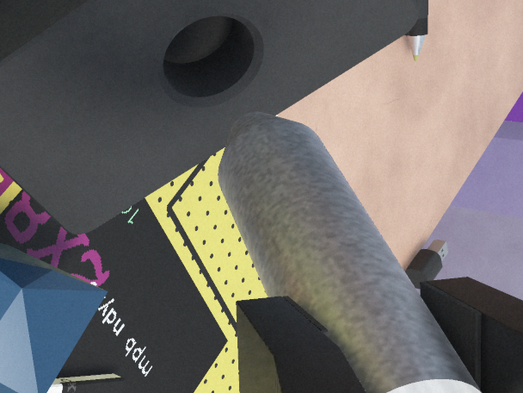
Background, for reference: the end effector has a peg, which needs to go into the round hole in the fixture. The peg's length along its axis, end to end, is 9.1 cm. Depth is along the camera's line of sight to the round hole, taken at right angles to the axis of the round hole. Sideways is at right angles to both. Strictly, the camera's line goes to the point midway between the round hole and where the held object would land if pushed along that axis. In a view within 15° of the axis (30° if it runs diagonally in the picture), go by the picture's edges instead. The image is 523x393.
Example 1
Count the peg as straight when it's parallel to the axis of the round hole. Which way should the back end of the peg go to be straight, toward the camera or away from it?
Away from the camera, by 7°.

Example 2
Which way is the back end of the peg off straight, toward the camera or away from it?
Toward the camera, by 7°.

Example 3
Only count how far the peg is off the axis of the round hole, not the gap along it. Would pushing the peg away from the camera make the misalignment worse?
Yes
